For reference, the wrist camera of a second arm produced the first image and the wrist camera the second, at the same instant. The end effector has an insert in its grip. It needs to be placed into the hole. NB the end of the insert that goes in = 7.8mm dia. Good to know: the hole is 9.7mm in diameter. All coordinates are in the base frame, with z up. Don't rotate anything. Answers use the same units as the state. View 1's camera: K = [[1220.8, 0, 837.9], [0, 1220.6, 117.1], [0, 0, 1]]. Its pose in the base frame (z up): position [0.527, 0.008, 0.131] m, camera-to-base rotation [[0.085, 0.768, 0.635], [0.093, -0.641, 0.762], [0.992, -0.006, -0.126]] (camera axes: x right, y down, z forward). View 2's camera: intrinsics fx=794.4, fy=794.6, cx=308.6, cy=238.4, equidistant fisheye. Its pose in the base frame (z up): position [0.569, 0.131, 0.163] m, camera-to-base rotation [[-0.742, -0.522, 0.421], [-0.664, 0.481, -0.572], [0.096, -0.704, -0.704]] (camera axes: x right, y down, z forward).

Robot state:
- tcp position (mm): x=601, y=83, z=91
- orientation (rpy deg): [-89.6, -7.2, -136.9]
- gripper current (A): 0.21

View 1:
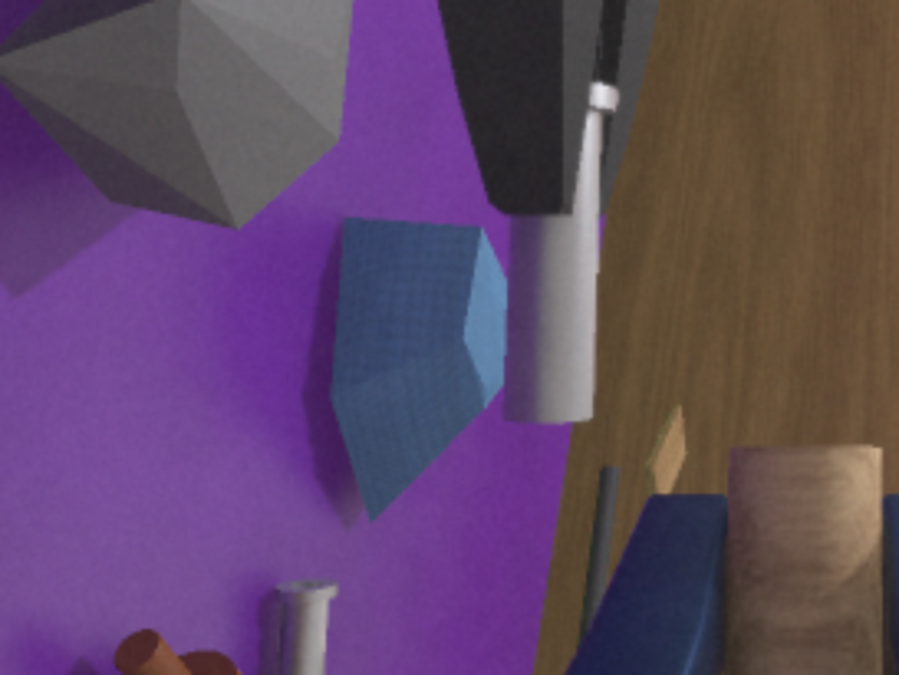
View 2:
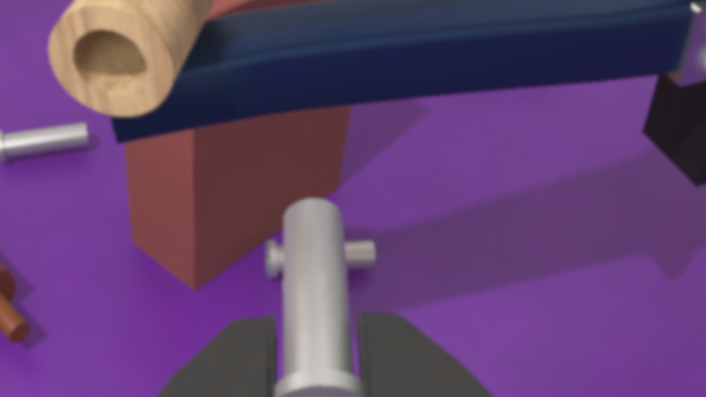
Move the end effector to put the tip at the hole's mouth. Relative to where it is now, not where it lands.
x=23, y=14, z=19
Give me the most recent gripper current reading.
0.21 A
